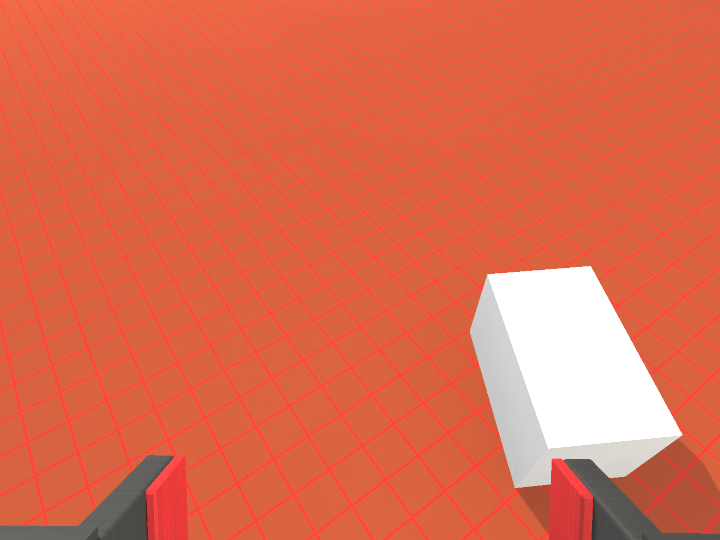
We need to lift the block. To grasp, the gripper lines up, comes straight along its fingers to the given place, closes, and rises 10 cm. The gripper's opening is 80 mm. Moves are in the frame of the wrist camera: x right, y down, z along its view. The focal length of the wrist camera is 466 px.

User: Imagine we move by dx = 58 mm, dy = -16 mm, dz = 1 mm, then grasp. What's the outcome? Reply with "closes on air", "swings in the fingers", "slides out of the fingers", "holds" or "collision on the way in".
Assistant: closes on air

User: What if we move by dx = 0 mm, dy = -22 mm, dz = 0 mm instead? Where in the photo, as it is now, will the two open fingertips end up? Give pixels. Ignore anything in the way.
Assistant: (188, 408) and (548, 411)

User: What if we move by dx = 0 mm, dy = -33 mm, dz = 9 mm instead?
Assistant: (202, 350) and (533, 352)
